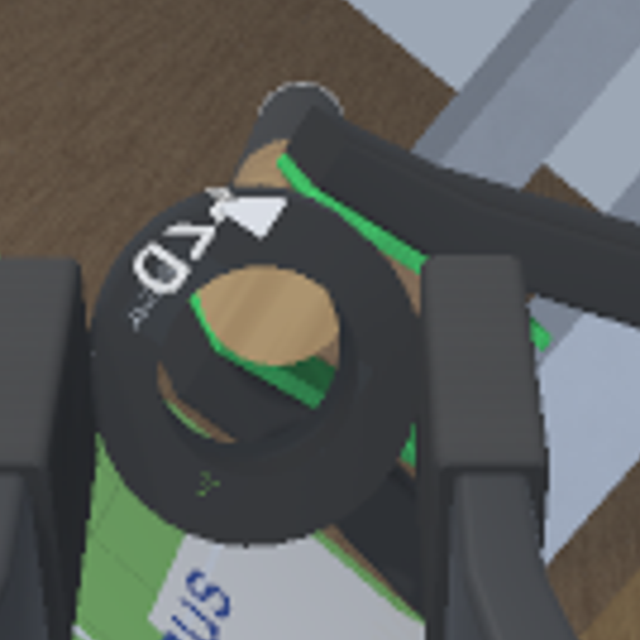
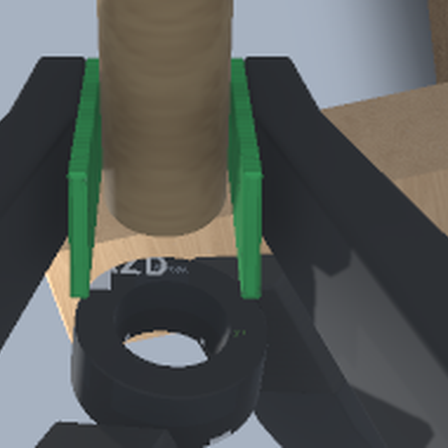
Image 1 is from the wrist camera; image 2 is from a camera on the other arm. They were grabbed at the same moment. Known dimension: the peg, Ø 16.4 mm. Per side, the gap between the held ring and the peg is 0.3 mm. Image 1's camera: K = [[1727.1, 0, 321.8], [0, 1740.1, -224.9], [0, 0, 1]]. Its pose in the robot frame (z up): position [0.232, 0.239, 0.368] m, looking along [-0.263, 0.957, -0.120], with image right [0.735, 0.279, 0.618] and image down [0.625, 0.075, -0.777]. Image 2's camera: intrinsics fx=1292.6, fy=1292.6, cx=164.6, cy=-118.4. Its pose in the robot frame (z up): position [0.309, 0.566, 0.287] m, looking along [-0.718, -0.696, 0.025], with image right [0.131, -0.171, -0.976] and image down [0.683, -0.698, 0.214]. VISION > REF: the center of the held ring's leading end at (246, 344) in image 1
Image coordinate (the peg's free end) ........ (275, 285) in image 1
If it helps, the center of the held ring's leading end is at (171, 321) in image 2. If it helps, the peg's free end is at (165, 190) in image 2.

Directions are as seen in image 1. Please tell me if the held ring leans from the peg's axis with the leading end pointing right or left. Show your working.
Leading end at (246, 344)
10 mm back along its center line: (259, 370)
If it were straight, that would be at (240, 371)
The difference has a component of 18.9 px right
At about 11.84 px/mm, that's 18.9 / 11.84 = 1.6 mm
Its rear end leans asin(1.6 / 10) = 9° that way, so its leading end points left
So: left
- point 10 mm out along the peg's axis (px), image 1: (272, 304)
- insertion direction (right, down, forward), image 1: [0.00, 0.10, 0.99]
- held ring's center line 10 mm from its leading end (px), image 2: (165, 373)
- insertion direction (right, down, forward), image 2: [0.00, -0.85, -0.53]
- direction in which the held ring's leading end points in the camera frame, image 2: [0.09, -0.90, -0.42]
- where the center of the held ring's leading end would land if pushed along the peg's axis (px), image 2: (172, 182)
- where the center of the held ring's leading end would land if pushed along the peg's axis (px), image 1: (258, 284)
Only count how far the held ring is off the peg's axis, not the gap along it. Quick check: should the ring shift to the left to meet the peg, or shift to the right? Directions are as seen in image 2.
It should shift to the left.
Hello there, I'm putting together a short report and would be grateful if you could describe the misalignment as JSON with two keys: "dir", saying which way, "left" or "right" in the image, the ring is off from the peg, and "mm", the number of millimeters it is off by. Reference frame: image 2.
{"dir": "right", "mm": 1.0}
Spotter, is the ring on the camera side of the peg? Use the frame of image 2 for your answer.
No
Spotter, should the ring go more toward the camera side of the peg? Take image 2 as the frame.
Yes
